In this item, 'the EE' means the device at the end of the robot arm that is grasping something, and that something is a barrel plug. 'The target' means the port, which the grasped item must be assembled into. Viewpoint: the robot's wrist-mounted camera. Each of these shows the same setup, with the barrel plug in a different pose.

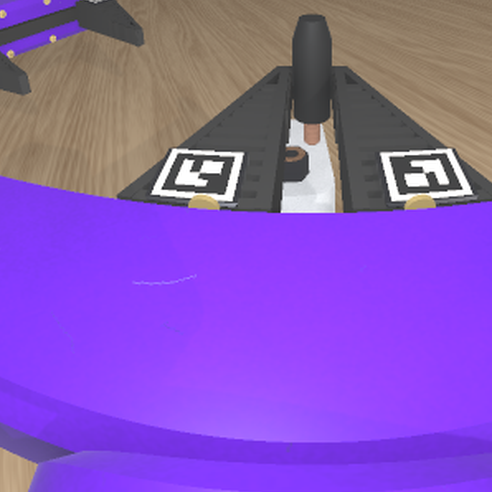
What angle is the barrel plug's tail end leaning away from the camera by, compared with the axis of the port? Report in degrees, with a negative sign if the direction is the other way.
-4

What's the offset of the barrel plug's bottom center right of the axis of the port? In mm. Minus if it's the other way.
7.7
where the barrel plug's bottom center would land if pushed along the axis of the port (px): (312, 162)

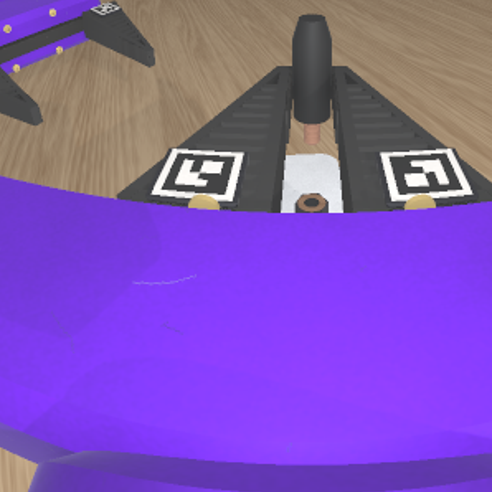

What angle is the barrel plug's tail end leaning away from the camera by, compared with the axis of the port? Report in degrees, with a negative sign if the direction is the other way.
0

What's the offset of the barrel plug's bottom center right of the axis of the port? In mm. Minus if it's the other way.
0.1
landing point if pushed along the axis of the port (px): (312, 202)

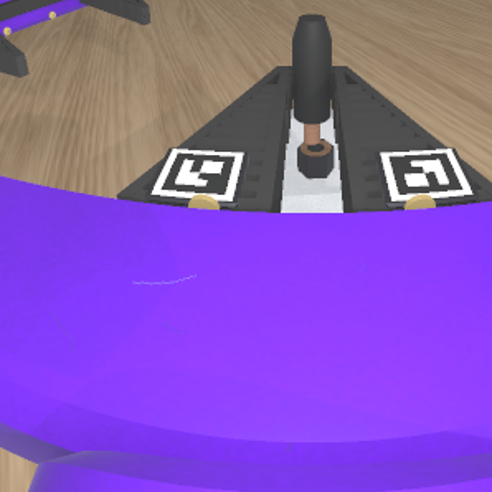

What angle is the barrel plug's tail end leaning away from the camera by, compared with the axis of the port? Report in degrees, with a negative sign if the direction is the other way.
-1

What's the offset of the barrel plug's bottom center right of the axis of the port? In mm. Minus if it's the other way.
-1.3
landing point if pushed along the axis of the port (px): (312, 142)

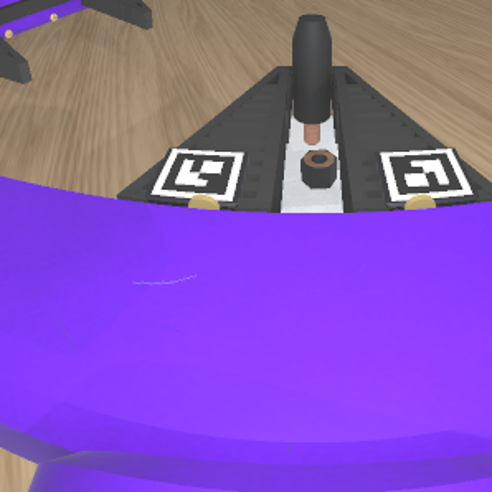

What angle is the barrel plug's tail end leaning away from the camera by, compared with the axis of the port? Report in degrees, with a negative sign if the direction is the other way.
0

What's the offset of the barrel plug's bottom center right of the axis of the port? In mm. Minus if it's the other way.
-2.5
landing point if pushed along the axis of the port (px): (312, 153)
